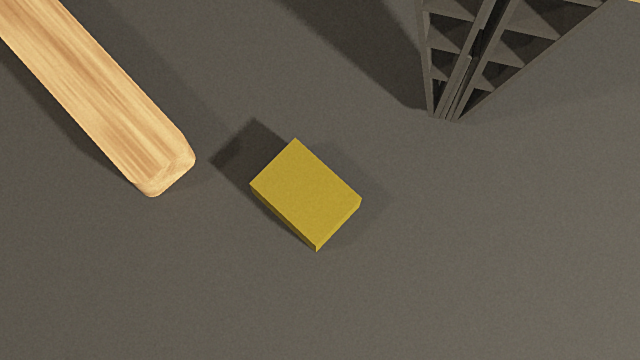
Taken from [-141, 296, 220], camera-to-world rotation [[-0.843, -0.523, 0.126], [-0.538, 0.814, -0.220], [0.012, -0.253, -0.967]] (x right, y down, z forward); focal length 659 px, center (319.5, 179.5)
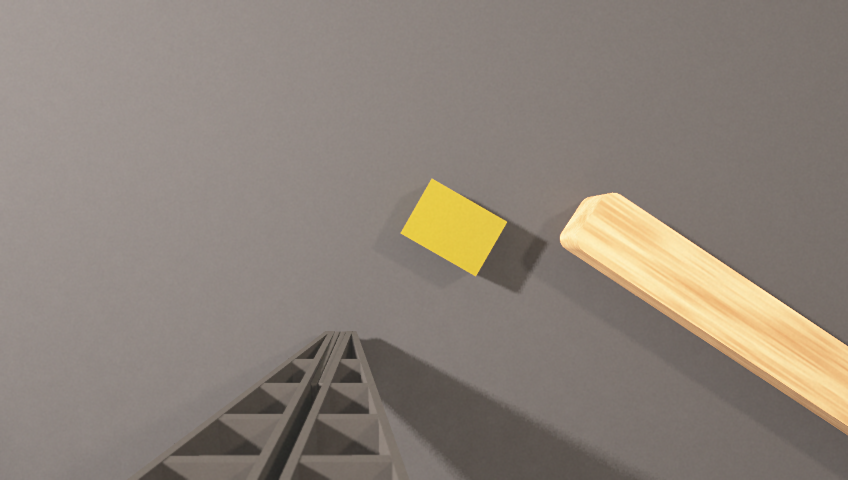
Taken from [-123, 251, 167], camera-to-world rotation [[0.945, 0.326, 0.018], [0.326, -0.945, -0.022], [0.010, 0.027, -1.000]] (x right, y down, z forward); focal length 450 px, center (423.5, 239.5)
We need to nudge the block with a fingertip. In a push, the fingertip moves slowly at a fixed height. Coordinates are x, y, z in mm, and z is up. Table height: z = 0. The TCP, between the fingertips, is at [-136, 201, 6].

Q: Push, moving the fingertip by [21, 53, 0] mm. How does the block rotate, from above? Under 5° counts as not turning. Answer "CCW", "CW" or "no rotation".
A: CW
